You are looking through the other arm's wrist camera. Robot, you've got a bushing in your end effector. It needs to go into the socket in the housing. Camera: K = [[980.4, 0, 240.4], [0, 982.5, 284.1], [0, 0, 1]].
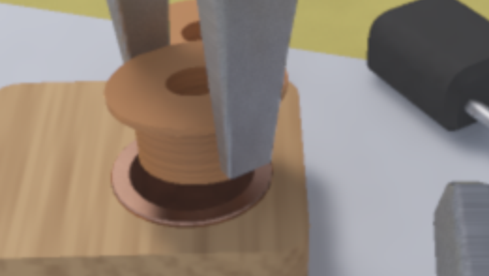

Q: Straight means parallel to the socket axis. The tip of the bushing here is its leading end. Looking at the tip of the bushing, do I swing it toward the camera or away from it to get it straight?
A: Away
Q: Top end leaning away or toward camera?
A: away
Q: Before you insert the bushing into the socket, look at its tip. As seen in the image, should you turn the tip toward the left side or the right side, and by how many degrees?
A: The left side, 2 degrees
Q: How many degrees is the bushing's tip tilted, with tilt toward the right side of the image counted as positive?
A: 2°
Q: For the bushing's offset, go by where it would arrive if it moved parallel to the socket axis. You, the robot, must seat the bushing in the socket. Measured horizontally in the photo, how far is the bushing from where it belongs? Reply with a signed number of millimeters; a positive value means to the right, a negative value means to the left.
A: +3 mm
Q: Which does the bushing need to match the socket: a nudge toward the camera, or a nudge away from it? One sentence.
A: It needs a nudge away from the camera.
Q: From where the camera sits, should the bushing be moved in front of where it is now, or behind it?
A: behind
